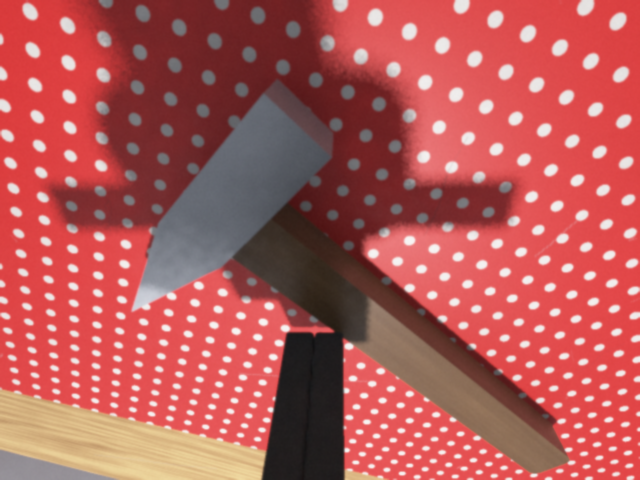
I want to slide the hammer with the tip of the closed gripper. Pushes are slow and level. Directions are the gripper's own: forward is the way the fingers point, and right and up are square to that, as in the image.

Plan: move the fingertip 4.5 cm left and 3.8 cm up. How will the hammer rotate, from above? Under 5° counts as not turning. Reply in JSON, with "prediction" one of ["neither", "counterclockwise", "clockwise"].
{"prediction": "clockwise"}
